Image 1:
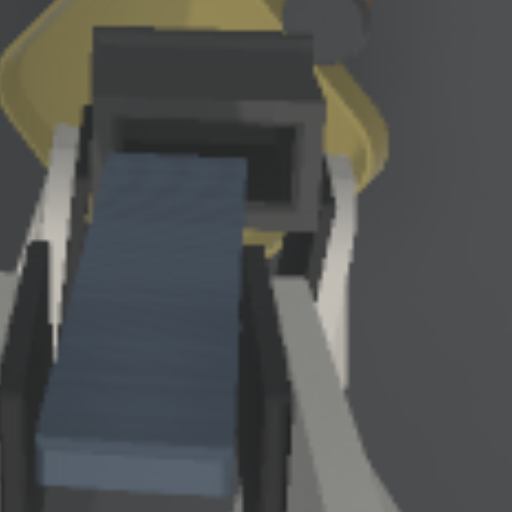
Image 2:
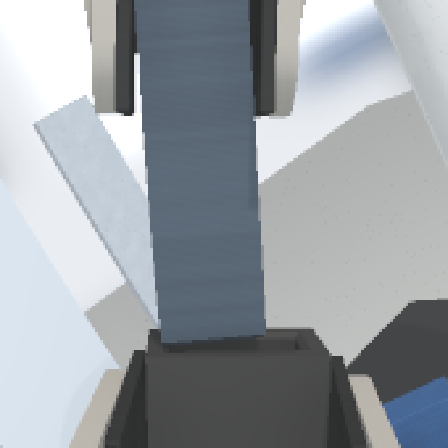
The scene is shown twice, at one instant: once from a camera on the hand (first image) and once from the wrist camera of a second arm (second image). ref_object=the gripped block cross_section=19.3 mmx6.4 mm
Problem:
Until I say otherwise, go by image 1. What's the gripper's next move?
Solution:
Swing the gripped block's back end 5 deg to the right and 5 deg toward the viewer, pivoting on its tip. Move the gripped block 4.2 mm to the right. Then slide it straight in.
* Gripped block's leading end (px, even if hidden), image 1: (177, 172)
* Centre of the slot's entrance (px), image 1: (207, 165)
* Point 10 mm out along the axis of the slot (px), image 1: (210, 192)
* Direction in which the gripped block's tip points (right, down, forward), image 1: [0.03, -0.32, 0.95]
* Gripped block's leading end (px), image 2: (213, 337)
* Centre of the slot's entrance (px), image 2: (234, 341)
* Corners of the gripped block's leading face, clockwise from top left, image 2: (166, 337), (257, 329), (260, 337), (166, 345)
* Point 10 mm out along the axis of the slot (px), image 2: (235, 289)
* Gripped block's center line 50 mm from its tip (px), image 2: (194, 65)
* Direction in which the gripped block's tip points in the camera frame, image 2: [0.05, 0.98, 0.21]
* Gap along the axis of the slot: 1.1 mm
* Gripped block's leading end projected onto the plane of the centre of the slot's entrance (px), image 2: (213, 342)
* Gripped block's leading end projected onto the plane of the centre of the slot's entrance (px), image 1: (177, 169)
